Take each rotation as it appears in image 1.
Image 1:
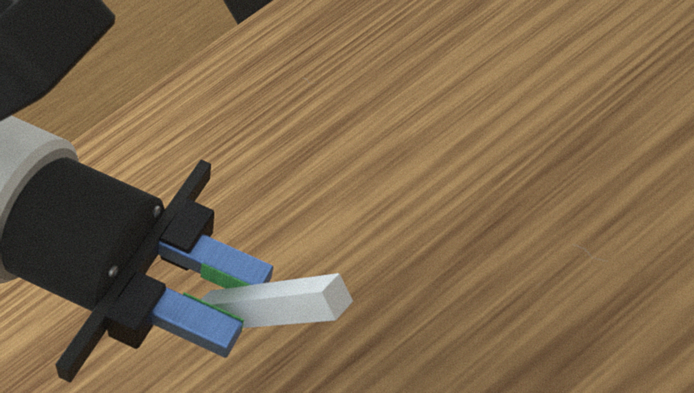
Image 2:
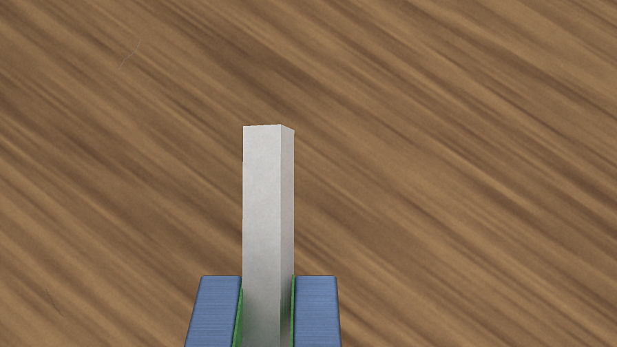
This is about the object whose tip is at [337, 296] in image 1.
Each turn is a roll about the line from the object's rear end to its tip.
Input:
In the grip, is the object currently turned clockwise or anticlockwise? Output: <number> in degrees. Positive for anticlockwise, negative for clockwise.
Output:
-17
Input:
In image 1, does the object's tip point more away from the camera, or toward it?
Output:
toward
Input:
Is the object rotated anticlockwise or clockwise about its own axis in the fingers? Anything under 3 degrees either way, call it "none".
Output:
clockwise
